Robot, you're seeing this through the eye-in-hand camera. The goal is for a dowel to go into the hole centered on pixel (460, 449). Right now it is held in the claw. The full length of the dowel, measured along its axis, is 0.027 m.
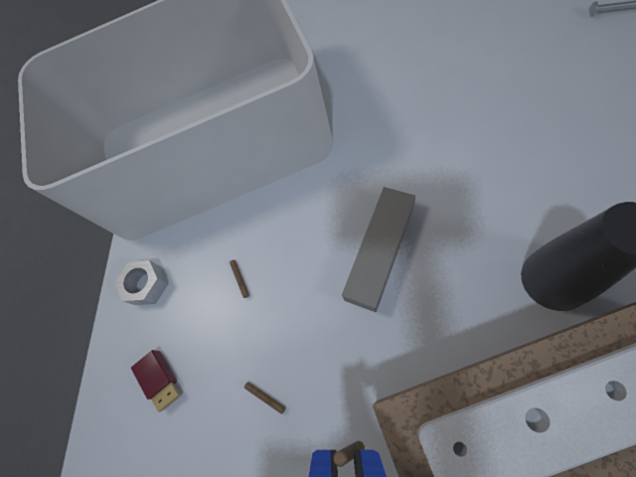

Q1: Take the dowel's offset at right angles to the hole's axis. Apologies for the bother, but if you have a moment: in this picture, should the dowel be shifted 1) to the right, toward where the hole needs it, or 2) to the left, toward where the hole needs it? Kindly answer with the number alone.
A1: 1
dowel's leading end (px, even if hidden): [359, 447]
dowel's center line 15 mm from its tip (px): [349, 453]
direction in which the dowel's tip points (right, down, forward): [0.32, 0.35, 0.88]
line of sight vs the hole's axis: 11 degrees

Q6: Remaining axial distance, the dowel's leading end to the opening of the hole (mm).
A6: Hard to tell from nearly end-on: about 0 to 6 mm. A look from the side would help.
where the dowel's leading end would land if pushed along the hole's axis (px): [359, 446]
